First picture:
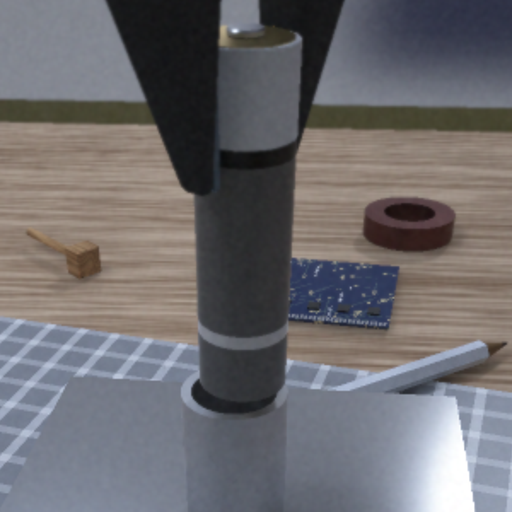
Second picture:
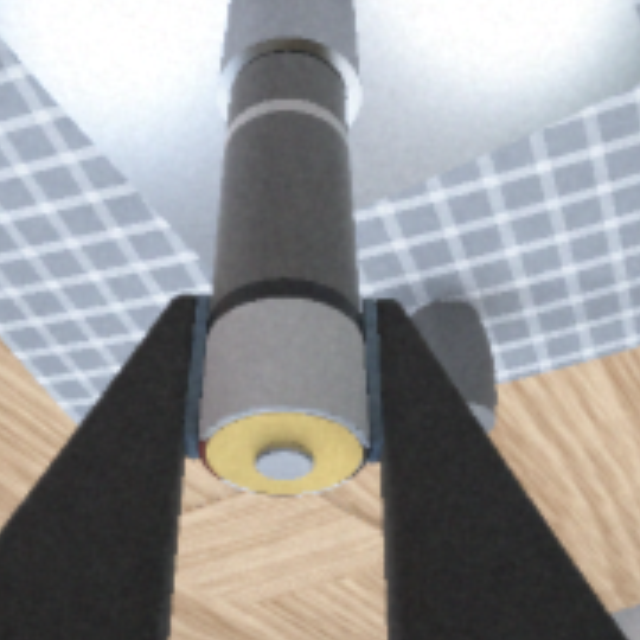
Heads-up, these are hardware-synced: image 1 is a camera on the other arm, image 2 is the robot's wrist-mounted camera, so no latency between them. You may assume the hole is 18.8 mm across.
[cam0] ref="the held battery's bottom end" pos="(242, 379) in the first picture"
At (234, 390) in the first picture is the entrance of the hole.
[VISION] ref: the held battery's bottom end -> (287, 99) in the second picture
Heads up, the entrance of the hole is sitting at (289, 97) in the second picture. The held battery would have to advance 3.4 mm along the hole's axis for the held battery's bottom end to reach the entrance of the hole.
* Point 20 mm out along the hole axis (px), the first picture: (233, 304)
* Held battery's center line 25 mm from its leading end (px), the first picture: (243, 268)
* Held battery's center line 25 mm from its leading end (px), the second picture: (286, 207)
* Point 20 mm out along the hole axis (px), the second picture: (286, 180)
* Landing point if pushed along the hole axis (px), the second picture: (287, 86)
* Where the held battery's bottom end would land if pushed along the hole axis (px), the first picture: (242, 392)
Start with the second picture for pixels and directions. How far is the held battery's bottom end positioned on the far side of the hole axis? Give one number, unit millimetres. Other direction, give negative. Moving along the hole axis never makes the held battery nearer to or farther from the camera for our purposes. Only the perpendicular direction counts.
-2.1
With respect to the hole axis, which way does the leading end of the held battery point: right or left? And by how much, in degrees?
1 deg left
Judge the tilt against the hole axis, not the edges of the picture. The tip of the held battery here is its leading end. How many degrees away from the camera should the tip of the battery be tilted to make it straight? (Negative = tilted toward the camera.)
-2°
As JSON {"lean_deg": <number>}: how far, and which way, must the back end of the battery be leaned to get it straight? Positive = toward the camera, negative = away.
{"lean_deg": -2}
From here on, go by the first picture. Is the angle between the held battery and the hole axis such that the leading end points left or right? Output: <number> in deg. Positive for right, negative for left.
-1
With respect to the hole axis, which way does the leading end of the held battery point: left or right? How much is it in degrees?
1 deg left
